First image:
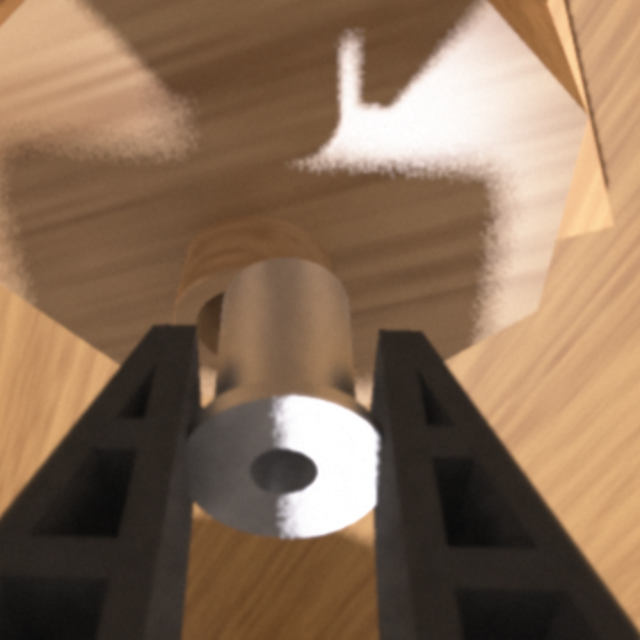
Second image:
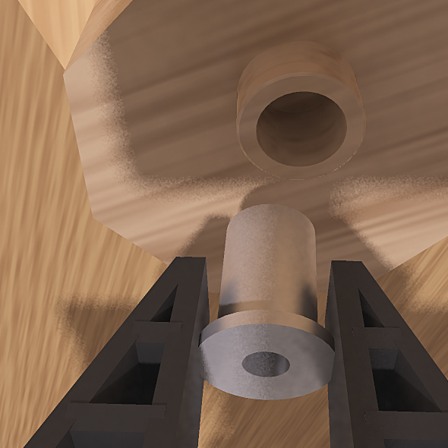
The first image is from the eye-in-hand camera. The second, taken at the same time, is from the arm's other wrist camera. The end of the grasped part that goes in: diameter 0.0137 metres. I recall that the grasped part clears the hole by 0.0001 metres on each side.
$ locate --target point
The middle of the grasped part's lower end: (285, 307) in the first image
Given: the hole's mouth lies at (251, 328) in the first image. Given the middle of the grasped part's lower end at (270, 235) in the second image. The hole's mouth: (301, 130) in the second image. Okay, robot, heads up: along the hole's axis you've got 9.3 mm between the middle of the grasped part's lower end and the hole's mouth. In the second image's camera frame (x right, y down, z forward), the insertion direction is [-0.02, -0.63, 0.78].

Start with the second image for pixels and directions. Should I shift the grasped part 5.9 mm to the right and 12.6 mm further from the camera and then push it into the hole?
No. That move goes the wrong way. Swing the grasped part's rear end 4° to the right and 4° nearer to the camera, pivoting on its tip. Shift the grasped part 5.9 mm to the right and 12.6 mm nearer to the camera. Then push it straight in.
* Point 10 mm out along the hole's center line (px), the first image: (243, 390)
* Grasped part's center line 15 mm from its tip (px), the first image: (285, 410)
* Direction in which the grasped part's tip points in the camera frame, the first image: [0.01, -0.56, 0.83]
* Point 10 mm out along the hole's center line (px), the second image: (306, 171)
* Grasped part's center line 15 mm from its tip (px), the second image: (267, 316)
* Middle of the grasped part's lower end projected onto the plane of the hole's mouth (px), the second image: (269, 196)
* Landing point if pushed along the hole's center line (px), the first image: (290, 251)
